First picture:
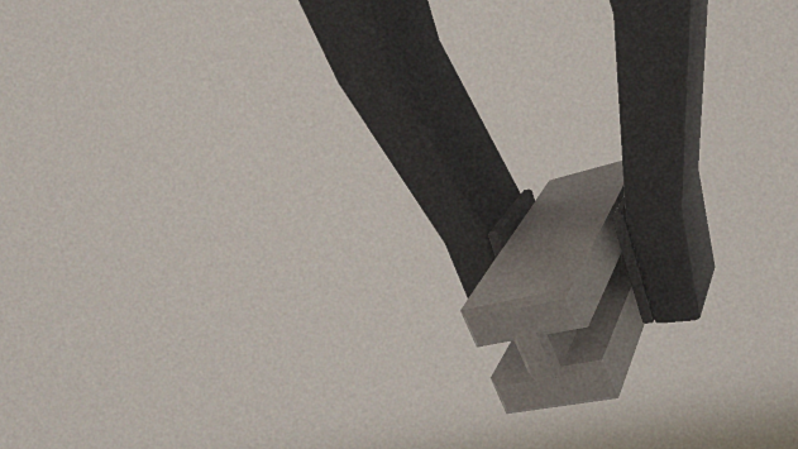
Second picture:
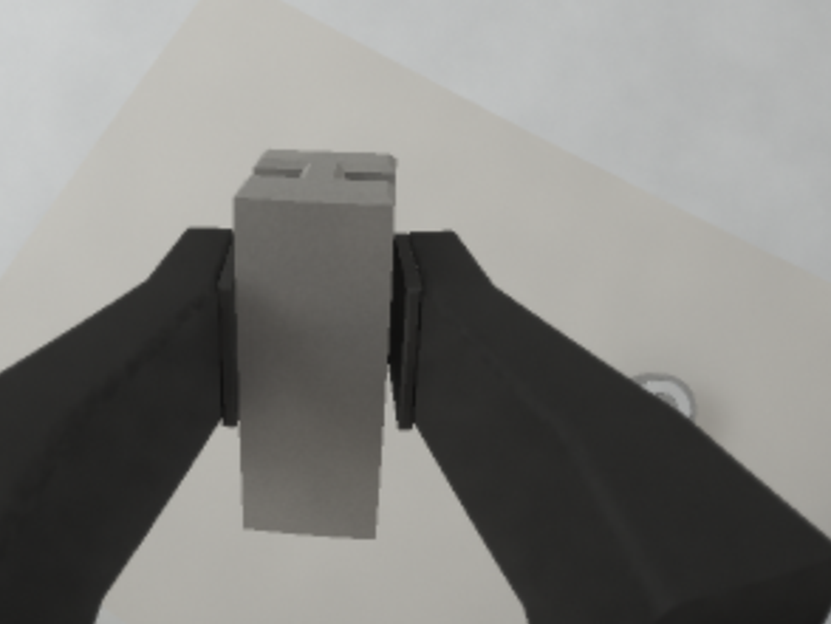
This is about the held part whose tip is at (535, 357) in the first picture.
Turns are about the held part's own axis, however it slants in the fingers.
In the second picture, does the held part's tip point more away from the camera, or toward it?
Away

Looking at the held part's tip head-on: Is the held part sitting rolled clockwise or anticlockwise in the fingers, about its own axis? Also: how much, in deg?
6° anticlockwise
